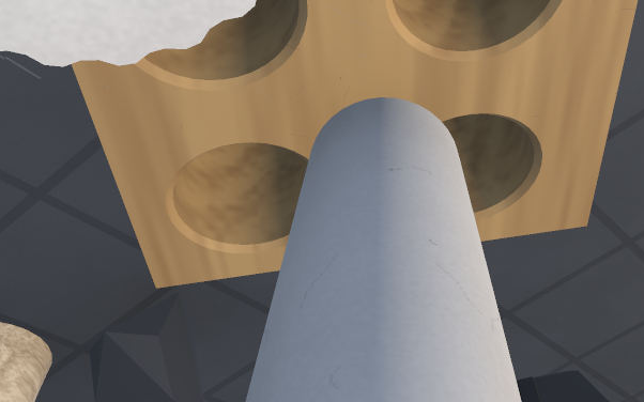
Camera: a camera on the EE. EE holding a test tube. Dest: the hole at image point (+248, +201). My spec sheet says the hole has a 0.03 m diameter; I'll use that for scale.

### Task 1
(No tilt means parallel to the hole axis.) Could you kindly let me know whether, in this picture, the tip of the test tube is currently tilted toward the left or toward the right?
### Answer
The tip is tilted toward the right.

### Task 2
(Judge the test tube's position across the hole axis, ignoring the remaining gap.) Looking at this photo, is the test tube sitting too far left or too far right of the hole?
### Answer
It's sitting too far right.

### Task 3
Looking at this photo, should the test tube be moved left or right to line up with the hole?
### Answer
It should be moved left.

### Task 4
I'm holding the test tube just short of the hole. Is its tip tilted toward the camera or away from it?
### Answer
Away from the camera.

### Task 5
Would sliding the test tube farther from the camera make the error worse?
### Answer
No
